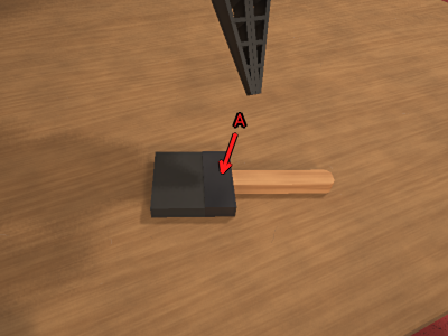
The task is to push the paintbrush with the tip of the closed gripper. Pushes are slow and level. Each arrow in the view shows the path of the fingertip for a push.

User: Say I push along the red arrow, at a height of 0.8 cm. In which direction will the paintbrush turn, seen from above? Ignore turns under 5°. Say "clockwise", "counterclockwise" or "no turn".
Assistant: no turn
